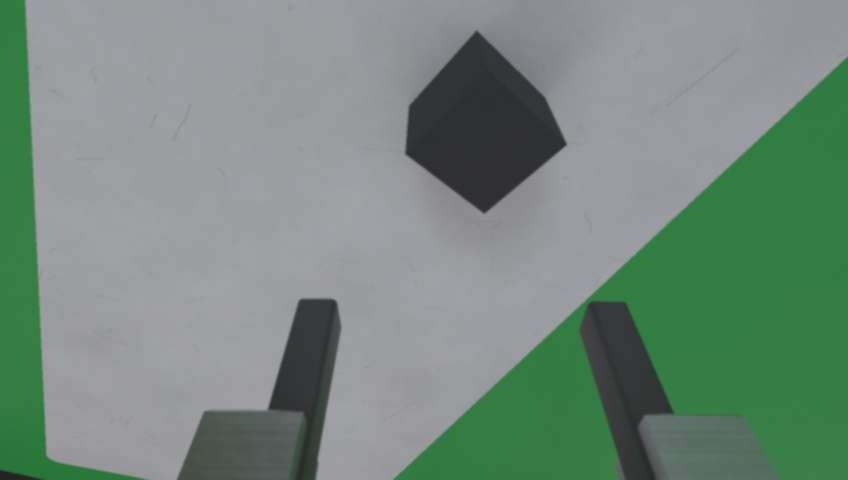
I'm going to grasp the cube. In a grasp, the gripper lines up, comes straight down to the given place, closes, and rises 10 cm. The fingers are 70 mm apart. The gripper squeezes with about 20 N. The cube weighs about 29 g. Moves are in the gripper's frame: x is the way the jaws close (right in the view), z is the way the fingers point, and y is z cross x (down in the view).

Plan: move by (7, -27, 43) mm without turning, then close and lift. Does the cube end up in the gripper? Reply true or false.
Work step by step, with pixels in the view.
Open fingertips: (370, 156) and (588, 158)
Their height above the table: 15 mm
Way in: clear.
The fingers overlap it by 16 mm from their tips.
They meet a corner or a slope.
That's too steep for friction to hold.
Answer: false
